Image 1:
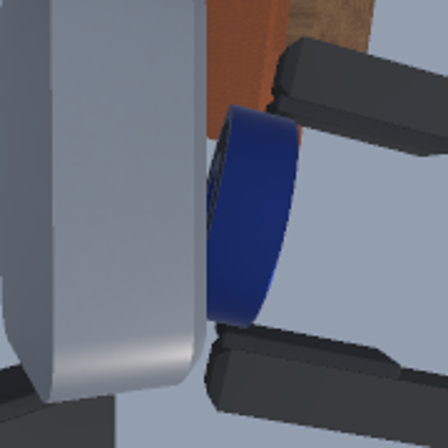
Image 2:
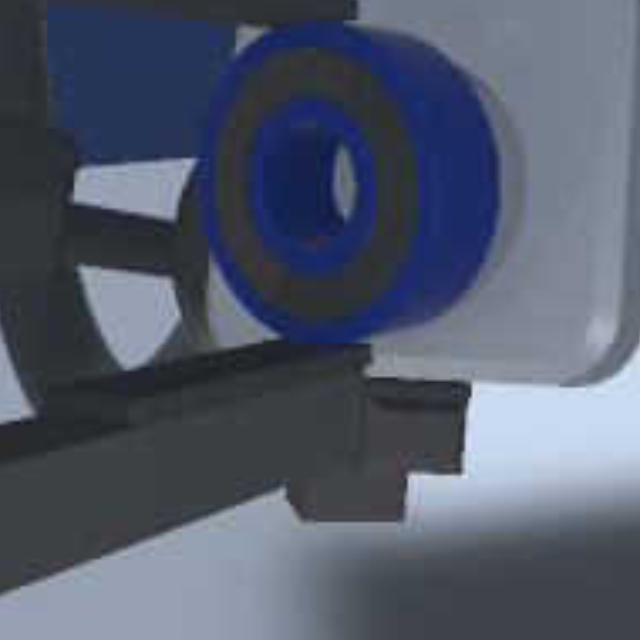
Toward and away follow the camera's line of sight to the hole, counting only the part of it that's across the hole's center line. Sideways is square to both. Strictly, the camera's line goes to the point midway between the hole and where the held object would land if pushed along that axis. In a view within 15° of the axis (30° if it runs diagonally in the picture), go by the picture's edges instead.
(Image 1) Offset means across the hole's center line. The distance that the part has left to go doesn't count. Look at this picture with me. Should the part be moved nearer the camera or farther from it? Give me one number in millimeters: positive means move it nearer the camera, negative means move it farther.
+2.2 mm
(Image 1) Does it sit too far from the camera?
Yes.
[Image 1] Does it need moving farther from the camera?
No.
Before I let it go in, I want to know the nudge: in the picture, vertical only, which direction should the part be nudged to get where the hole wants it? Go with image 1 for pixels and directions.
Up
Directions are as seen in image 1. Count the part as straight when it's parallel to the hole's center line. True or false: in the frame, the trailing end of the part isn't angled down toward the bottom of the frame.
False
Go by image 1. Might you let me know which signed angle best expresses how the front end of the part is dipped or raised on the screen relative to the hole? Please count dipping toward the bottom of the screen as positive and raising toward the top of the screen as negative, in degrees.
-14°
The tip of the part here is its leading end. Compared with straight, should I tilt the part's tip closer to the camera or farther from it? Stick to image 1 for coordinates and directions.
Closer to the camera.
